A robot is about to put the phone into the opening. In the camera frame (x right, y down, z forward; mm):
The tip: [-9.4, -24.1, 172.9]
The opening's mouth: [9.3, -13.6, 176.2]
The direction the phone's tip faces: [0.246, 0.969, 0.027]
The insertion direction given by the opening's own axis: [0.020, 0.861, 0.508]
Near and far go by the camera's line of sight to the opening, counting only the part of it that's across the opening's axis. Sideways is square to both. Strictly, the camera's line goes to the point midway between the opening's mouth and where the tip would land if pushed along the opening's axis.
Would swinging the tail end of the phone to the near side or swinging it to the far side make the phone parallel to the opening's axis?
near side

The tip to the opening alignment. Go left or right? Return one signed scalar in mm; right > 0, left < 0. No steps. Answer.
18.5

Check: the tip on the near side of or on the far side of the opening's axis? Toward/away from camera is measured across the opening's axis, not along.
far side

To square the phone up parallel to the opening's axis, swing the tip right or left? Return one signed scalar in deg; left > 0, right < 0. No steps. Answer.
13
